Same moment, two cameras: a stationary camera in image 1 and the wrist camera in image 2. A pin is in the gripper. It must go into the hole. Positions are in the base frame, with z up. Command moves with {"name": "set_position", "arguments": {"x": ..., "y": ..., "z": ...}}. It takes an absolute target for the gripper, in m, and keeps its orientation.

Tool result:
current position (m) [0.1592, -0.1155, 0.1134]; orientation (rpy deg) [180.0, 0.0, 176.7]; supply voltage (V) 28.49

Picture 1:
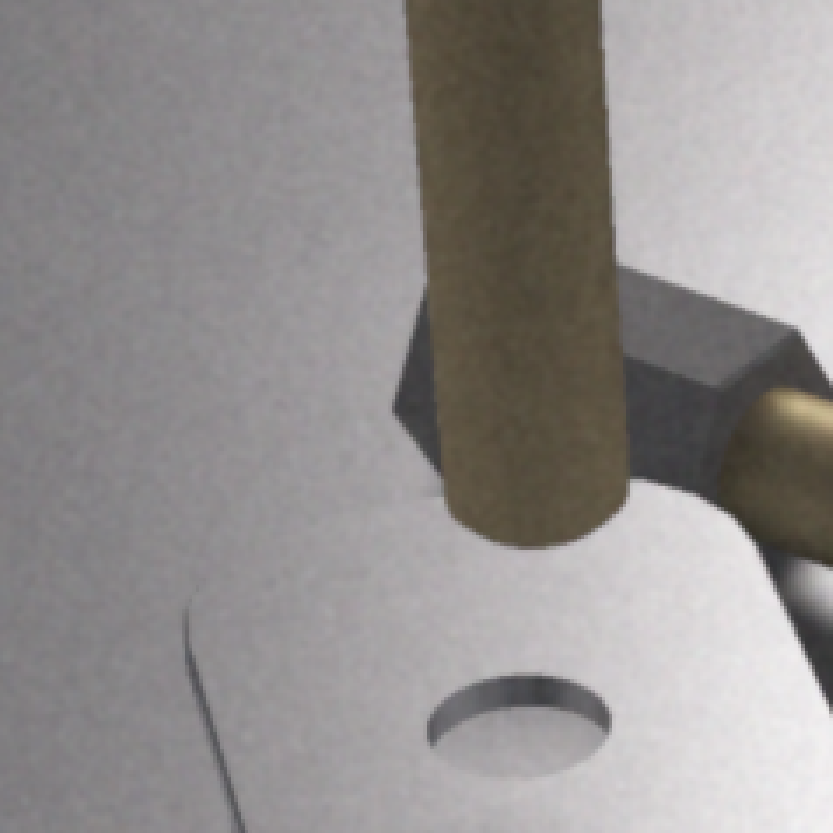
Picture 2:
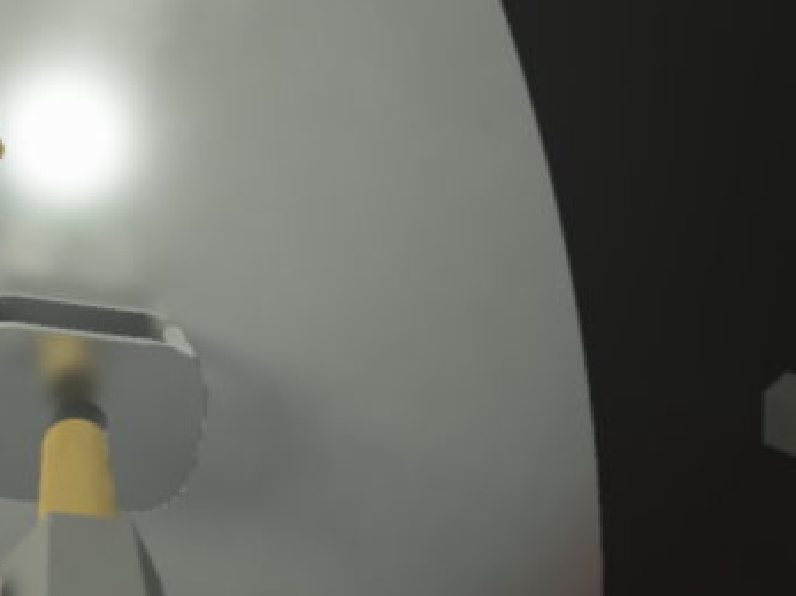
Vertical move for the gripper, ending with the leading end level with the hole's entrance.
{"name": "set_position", "arguments": {"x": 0.1592, "y": -0.1155, "z": 0.0957}}
